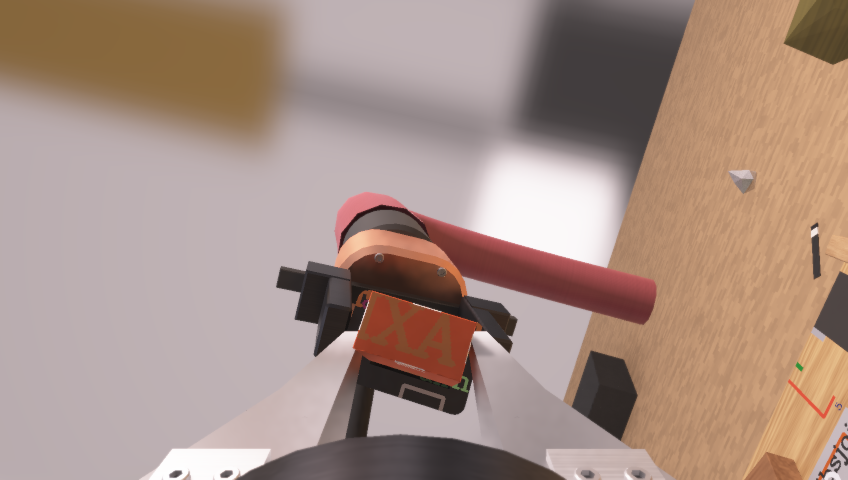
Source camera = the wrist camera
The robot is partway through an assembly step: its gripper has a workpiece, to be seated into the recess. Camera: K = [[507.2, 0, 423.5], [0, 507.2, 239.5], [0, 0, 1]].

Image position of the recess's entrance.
(416, 353)

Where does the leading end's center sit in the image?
(417, 350)

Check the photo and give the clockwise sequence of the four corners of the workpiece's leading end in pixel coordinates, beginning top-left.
(383, 315), (464, 340), (451, 386), (368, 360)

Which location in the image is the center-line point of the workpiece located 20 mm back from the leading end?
(416, 344)

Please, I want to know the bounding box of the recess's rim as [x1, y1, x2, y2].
[369, 318, 462, 389]

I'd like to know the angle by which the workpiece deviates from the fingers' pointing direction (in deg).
31

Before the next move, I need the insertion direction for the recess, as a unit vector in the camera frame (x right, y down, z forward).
[0.00, 0.30, 0.95]

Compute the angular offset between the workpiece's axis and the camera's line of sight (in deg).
5

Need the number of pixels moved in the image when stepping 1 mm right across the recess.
2.5

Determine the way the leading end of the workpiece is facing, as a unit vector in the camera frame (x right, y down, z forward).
[0.00, 0.30, 0.95]

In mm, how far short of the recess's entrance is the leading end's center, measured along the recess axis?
Unclear from nearly end-on: roughly 0 to 21 mm. A side view would help.

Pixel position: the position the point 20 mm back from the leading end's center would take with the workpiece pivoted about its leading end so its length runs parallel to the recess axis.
(416, 344)

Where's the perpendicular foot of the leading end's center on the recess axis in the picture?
(415, 349)

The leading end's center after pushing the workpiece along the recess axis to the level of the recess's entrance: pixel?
(417, 354)

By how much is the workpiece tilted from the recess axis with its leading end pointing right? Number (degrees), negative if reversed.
0

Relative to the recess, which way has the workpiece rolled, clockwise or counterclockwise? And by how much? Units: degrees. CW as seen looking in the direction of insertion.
0°

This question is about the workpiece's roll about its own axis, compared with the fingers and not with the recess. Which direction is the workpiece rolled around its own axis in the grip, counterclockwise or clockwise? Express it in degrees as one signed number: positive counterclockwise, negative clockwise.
-17
